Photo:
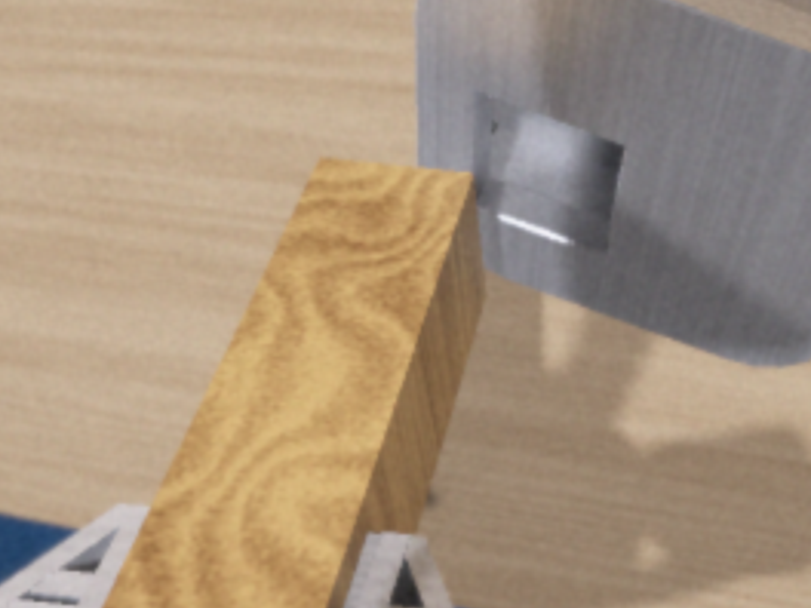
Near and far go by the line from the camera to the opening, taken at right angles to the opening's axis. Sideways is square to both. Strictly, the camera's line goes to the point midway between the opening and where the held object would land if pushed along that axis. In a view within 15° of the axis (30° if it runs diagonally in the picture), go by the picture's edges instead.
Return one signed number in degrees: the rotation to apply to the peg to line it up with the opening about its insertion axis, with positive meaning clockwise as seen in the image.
10

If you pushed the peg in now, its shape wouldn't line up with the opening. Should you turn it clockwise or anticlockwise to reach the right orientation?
Turn it clockwise.

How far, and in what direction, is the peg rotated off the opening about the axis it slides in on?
10 degrees counterclockwise

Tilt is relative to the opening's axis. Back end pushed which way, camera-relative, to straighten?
Away from the camera.

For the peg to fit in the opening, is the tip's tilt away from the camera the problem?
Yes

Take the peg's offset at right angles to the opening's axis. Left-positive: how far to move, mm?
-12.7 mm

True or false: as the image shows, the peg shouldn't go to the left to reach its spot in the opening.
True

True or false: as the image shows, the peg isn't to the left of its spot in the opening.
False

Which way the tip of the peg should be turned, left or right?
It should be turned to the right.

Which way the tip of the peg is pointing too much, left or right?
It points too much to the left.
